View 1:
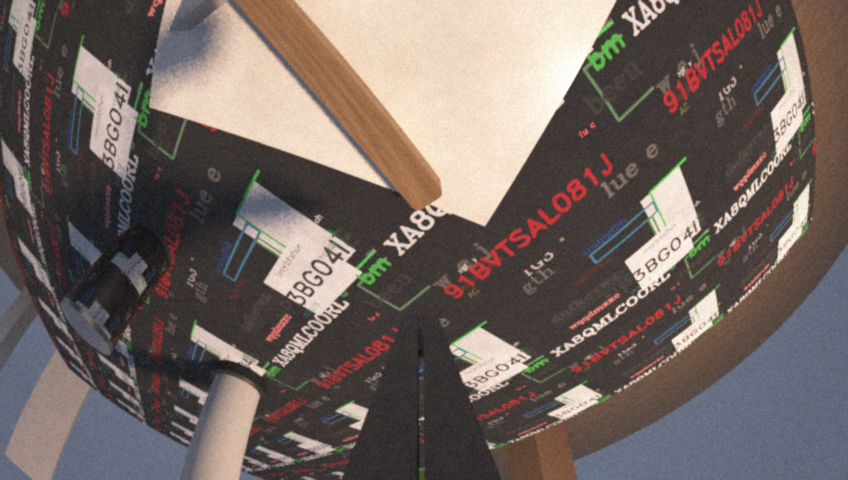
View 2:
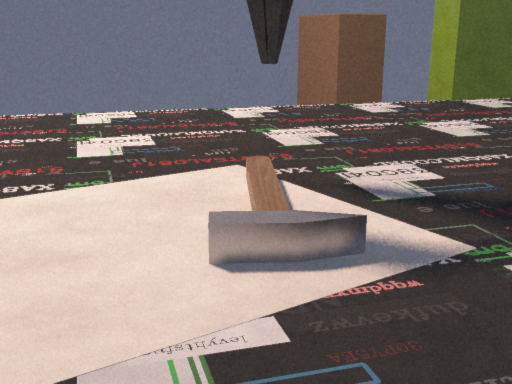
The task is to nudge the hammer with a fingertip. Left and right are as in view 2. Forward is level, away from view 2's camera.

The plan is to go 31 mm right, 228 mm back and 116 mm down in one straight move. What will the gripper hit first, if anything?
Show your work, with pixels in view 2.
Path of the gripper's tip: (269, 63) to (325, 278)
Height above the table: 107 mm to -10 mm
After 220 mm, a finger hits the hammer at (327, 212).
Answer: The hammer
